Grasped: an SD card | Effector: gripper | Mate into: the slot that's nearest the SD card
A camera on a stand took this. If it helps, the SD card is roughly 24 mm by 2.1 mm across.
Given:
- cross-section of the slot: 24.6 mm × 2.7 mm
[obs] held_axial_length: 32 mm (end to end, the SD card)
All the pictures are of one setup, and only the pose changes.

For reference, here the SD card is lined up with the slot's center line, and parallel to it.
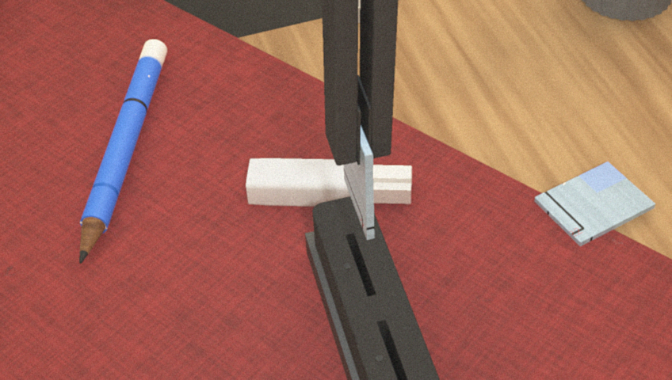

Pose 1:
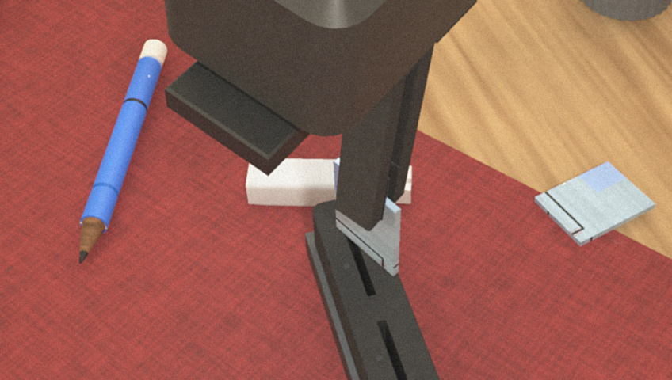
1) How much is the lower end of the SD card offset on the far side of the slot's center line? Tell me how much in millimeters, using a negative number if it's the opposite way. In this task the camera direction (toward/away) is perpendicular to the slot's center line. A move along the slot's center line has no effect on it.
2.1
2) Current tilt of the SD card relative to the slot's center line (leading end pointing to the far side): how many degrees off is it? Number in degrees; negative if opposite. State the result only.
8
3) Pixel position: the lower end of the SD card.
(366, 249)
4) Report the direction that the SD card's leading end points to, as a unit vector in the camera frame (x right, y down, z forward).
[0.03, 0.59, 0.81]

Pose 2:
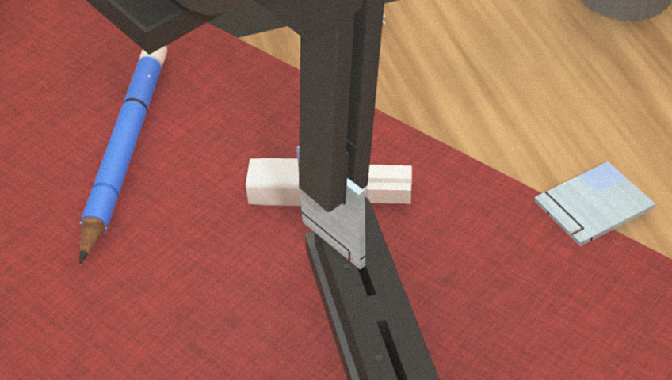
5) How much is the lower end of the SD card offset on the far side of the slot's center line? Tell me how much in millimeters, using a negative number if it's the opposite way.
-2.0
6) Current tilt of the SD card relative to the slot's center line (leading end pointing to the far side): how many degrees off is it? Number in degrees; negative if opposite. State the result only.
3
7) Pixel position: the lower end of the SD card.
(333, 243)
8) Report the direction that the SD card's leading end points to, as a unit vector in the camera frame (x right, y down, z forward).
[0.04, 0.65, 0.75]

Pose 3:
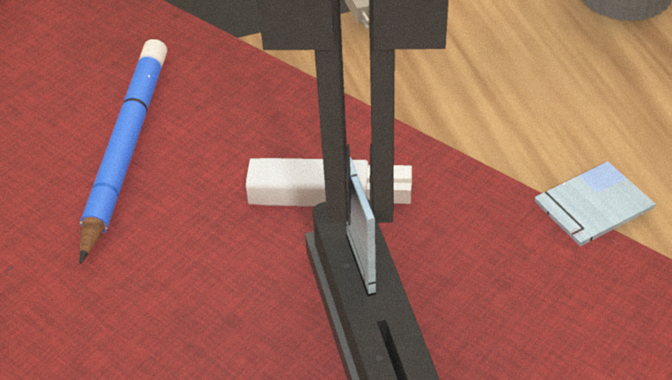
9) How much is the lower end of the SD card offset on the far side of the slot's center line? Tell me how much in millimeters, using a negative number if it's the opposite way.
0.0
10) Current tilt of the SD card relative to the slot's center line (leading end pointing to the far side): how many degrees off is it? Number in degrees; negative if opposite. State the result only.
0
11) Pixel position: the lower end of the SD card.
(361, 262)
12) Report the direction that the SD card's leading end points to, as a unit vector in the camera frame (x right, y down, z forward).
[0.04, 0.69, 0.72]

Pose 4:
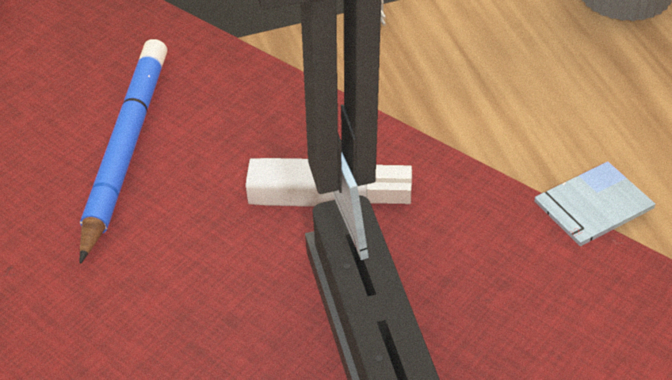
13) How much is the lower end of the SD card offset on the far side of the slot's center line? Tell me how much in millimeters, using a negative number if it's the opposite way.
-0.6
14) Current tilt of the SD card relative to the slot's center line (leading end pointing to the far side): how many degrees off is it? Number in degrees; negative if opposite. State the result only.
5
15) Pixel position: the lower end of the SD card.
(350, 227)
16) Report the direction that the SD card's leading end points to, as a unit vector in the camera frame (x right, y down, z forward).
[0.12, 0.62, 0.77]
